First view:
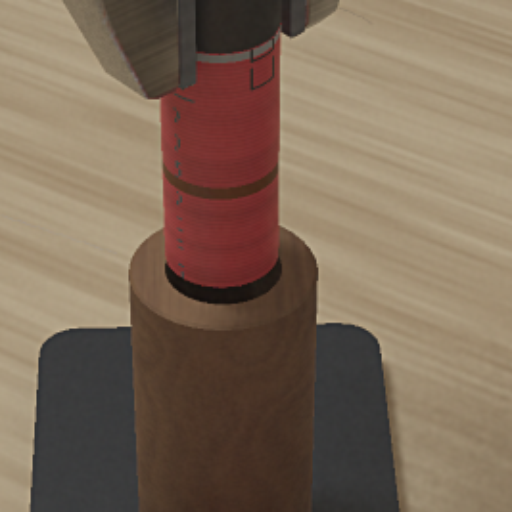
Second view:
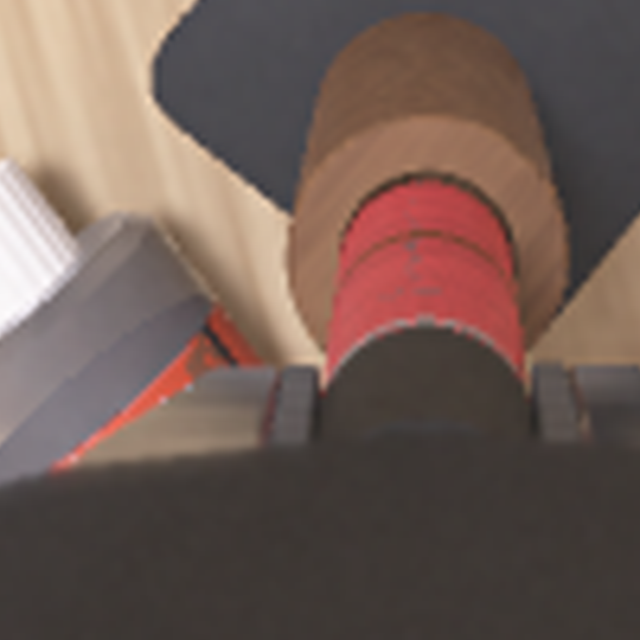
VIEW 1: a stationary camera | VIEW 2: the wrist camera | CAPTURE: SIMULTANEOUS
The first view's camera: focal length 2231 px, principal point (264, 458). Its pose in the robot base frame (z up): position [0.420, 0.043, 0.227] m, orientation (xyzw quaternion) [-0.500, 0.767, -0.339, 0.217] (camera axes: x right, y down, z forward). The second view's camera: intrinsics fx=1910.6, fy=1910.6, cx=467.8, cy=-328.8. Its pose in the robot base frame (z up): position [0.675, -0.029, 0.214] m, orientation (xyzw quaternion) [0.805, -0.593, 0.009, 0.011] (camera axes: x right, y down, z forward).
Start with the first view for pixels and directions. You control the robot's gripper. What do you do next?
It's lined up and straight, so guide it straight in.
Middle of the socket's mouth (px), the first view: (223, 268)
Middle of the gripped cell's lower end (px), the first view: (221, 254)
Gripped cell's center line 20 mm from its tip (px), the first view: (220, 122)
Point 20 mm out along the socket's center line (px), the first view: (222, 137)
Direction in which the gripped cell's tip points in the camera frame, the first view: [0.00, 0.73, 0.68]
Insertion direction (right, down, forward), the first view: [-0.01, 0.74, 0.68]
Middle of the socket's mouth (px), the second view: (427, 258)
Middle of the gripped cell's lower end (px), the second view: (425, 266)
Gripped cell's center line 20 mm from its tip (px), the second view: (425, 353)
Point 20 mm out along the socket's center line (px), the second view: (429, 342)
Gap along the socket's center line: 2 mm
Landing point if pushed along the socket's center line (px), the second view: (424, 257)
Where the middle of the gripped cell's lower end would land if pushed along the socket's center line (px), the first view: (221, 268)
